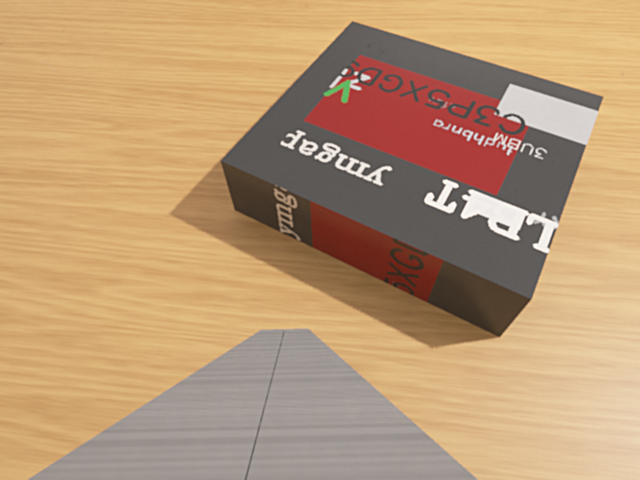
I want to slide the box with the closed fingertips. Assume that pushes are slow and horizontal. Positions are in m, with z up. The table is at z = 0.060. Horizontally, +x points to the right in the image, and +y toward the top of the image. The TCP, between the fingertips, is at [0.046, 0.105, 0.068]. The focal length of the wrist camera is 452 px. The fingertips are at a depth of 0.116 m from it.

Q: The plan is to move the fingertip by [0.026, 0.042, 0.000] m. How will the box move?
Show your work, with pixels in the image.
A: The push goes from [286, 348] to [376, 216].
In the image, it goes mostly up.
The center of mass is at [414, 154]. Projected to the push's height, it's at [412, 163].
The push's line passes through the center of mass.
Pushing up, through the center of mass, slides it with almost no turn.
Answer: It slides along with almost no turn.

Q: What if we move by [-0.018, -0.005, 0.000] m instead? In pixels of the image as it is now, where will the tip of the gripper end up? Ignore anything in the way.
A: [213, 366]
